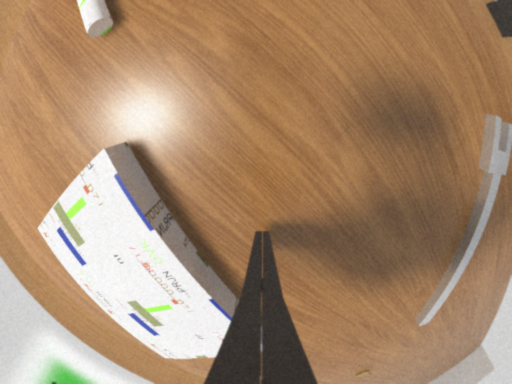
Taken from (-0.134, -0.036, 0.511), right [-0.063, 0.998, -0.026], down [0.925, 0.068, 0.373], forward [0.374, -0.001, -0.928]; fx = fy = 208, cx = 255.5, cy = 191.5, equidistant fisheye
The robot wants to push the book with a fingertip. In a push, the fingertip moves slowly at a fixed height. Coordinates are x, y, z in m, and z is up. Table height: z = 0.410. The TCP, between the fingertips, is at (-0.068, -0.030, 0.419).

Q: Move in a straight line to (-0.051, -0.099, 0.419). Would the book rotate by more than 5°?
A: Yes

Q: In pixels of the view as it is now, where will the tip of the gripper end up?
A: (152, 253)

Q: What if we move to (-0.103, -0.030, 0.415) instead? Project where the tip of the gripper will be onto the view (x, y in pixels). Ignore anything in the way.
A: (267, 178)

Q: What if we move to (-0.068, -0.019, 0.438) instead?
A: (285, 267)

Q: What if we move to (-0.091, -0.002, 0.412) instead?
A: (317, 202)

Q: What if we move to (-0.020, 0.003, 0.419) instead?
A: (305, 299)
